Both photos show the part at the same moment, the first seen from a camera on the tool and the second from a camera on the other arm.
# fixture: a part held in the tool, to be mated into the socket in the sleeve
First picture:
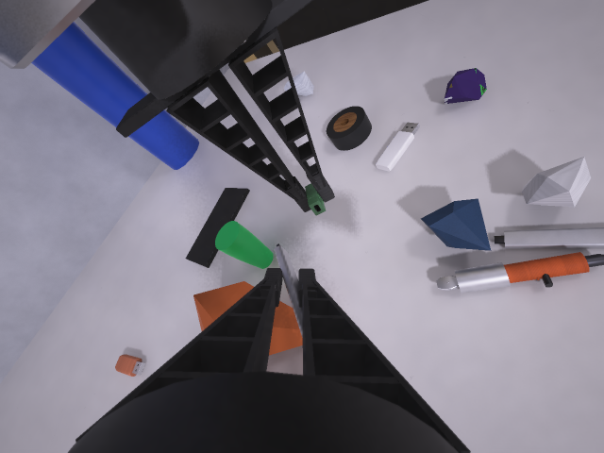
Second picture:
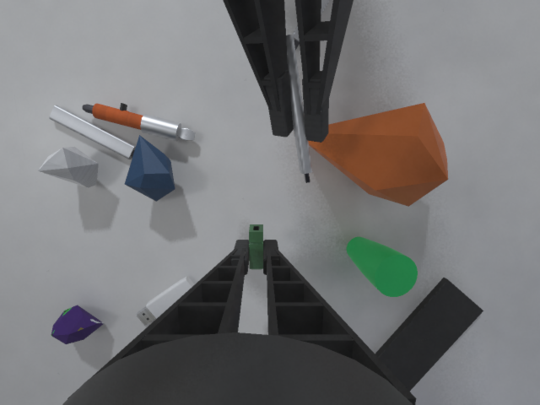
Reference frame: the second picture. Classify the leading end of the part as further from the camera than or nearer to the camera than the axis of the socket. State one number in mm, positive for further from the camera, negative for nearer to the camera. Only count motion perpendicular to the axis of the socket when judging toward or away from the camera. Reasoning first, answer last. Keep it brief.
The second picture: leading end at [307, 181], socket at [256, 228]
The first picture: leading end at [279, 246], socket at [317, 208]
Let g be the gap along the axis, d the offset away from the second picture's camera, and s the offset to the right in the second picture
s ≈ 26.5 mm
In the second picture it looks 22.6 mm out along the axis: 0.92 g + 0.39 d - 0.04 s = 22.6
In the first picture it looks 17.0 mm out along the axis: 0.63 g + 0.76 d + 0.17 s = 17.0
Solving: g = 28.9 mm, d = -7.5 mm
Answer: -7.5
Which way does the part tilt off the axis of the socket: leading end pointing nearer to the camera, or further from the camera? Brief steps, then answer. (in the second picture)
If it were straight, the part would be seen about 77° from end-on
It's seen about 80° from end-on
Its back end leans 80 - 77 = 3° further from the camera, so its leading end points nearer to the camera
Answer: nearer
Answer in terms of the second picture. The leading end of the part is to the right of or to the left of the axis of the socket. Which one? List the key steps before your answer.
Leading end at [307, 181], socket at [256, 228]
Gap along the axis ≈ 29.0 mm
Pushed straight in, it lands at [304, 235]
Its miss has a component of 48.5 px to the right
Scale that way ≈ 1.83 px/mm
Offset = 48.5 / 1.83 = 26.5 mm
Answer: right
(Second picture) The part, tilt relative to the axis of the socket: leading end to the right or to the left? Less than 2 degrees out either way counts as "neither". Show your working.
Leading end at [307, 181]
50 mm back along its center line: [291, 74]
If it were straight, that would be at [313, 70]
The difference has a component of 21.0 px to the left
At about 2.26 px/mm, that's 21.0 / 2.26 = 9.3 mm
Its back end leans asin(9.3 / 50) = 11° that way, so its leading end points to the right
Answer: right
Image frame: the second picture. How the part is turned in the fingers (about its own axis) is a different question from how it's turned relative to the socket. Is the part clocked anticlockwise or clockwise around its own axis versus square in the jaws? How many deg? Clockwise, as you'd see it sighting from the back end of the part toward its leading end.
Unclear from this view: probably between 2 degrees anticlockwise and 42 degrees anticlockwise. A closer look or another angle would help.
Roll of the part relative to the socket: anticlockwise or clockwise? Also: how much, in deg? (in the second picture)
Can't tell exactly from this view: probably between 21 degrees clockwise and 20 degrees anticlockwise. A closer look or another angle would help.
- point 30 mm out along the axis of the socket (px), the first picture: [324, 239]
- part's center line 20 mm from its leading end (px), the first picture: [287, 270]
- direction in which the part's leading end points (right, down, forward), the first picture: [-0.27, -0.61, 0.74]
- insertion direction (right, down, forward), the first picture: [-0.08, -0.66, 0.75]
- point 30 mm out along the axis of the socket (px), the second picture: [255, 176]
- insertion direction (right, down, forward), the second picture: [0.00, 0.96, 0.29]
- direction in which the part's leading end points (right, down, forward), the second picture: [0.18, 0.96, 0.22]
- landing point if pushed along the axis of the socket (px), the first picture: [277, 215]
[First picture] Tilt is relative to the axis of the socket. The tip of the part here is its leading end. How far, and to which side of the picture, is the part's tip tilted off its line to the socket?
11° to the left
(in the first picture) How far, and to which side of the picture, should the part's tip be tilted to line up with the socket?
11° to the right
